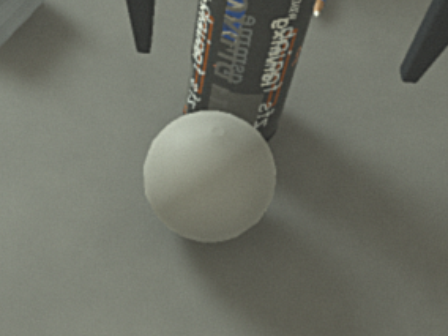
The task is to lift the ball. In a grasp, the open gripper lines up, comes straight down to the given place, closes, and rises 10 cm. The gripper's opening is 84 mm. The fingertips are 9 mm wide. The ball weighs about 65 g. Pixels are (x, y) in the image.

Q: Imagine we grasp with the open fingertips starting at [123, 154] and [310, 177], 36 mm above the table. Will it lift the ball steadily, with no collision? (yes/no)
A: yes
